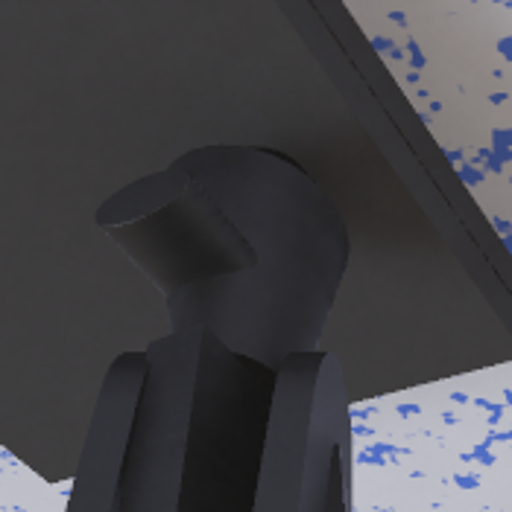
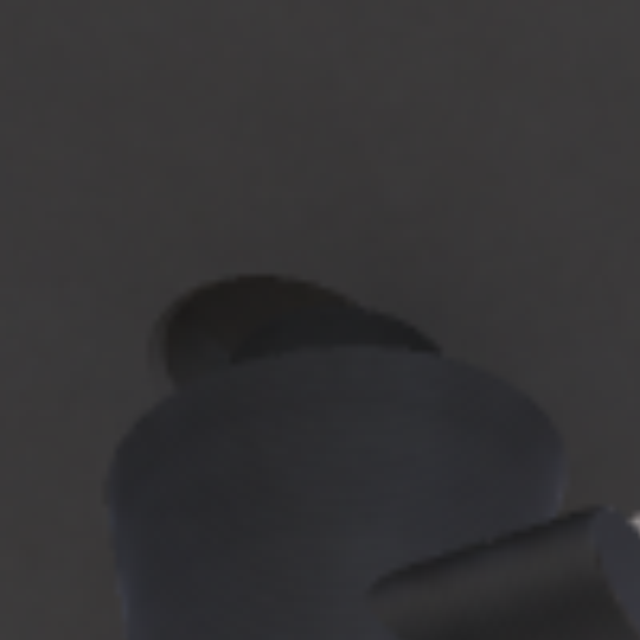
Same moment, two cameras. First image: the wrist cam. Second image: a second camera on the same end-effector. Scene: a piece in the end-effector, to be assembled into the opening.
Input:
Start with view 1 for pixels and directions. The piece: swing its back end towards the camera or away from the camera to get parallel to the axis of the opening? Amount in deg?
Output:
away, 4 deg
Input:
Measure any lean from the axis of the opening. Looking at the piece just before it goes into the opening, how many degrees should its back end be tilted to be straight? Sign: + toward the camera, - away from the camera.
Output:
-4°
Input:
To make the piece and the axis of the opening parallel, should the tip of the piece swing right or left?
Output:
right
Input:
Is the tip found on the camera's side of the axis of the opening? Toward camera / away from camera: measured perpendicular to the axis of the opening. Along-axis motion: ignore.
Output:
yes
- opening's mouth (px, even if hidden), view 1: (267, 203)
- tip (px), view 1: (260, 185)
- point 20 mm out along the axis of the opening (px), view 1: (240, 353)
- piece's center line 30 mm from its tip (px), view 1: (233, 412)
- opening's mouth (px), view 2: (282, 376)
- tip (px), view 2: (344, 383)
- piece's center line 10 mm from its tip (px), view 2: (331, 552)
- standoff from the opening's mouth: 0.5 mm
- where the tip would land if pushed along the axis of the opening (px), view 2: (346, 375)
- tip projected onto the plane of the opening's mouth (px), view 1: (261, 182)
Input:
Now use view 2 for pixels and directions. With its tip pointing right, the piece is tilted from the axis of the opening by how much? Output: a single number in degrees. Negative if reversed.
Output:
-4
